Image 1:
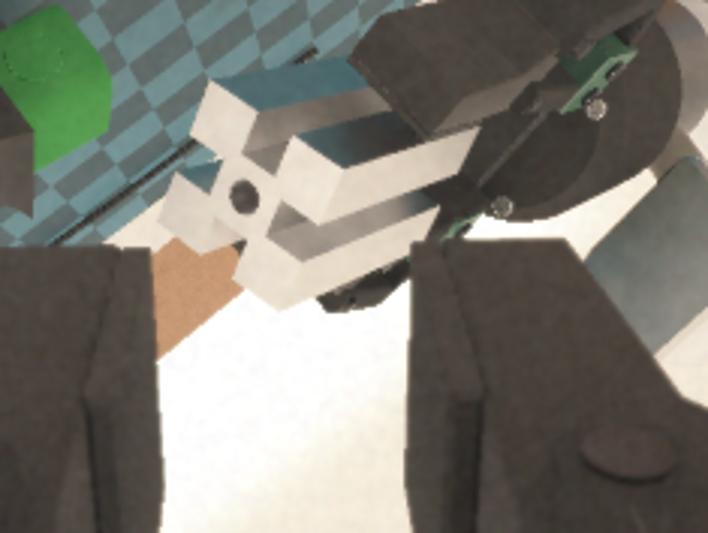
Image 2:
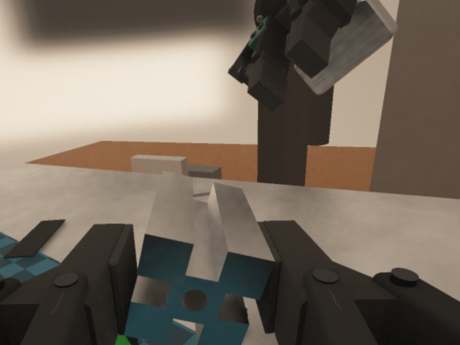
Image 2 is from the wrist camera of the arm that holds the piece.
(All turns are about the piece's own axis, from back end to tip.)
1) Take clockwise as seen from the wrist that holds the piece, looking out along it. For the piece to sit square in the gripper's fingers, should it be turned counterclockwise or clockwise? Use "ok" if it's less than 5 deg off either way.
Counterclockwise

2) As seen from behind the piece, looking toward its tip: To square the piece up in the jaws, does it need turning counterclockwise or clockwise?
Counterclockwise

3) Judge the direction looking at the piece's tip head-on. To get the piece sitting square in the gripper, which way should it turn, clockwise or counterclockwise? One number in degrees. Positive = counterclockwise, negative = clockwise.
-15

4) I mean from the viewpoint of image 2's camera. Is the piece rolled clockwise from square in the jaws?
Yes
